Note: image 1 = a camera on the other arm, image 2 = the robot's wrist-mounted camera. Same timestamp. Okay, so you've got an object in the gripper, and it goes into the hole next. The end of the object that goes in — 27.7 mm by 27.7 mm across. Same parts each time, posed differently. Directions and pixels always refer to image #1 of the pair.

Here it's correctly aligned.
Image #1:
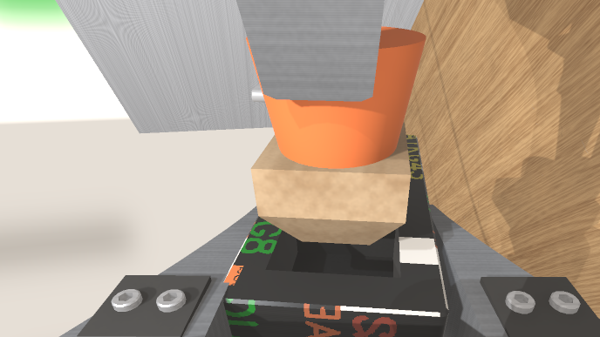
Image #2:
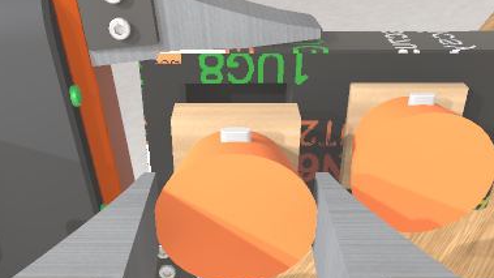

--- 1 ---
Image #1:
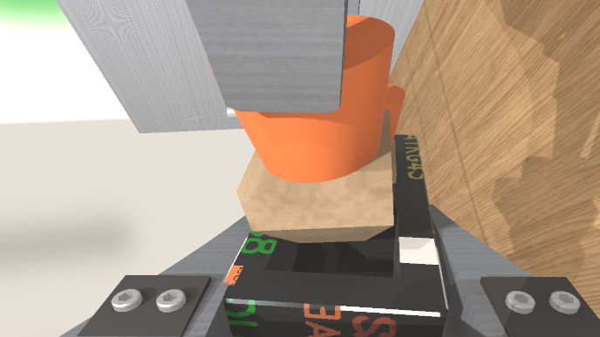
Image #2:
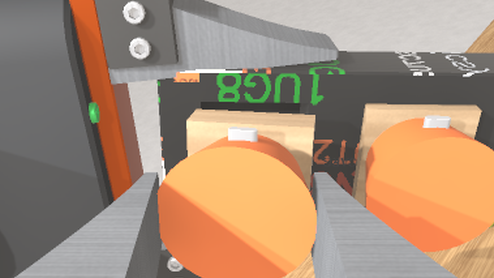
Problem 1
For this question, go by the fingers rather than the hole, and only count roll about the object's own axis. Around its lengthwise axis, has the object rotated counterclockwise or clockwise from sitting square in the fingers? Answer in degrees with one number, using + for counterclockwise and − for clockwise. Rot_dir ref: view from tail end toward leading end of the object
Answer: 0
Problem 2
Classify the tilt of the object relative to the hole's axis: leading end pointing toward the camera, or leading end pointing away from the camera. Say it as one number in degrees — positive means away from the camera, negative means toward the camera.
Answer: +9
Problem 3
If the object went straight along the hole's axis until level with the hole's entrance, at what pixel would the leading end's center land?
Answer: (335, 230)
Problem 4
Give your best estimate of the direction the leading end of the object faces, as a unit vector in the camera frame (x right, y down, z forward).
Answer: [0.12, 0.72, 0.69]
